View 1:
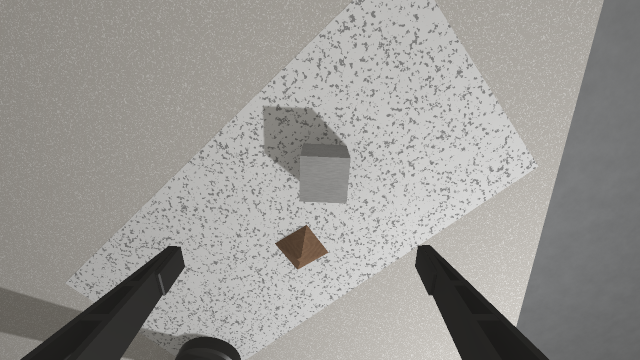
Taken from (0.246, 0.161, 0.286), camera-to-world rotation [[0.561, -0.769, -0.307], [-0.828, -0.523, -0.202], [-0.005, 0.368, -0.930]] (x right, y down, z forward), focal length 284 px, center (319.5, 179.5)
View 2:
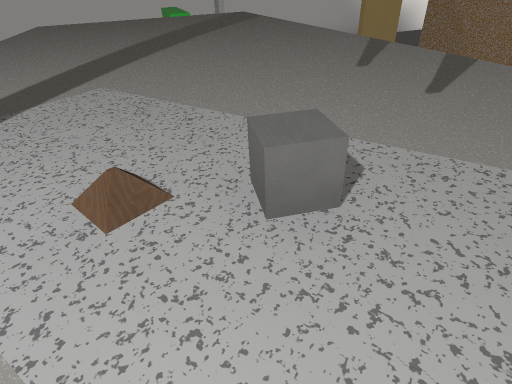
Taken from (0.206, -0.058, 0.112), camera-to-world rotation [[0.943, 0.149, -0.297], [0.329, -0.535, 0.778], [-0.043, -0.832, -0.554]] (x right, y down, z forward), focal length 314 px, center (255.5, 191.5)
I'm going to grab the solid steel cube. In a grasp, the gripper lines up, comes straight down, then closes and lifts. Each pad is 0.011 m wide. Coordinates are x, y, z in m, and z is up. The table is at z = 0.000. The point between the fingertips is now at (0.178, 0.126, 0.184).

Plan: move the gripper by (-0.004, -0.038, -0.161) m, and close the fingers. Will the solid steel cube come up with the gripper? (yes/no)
yes

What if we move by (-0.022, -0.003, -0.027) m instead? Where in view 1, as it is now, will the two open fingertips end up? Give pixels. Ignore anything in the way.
(194, 256) and (378, 255)

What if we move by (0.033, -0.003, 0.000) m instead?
(223, 204) and (475, 203)
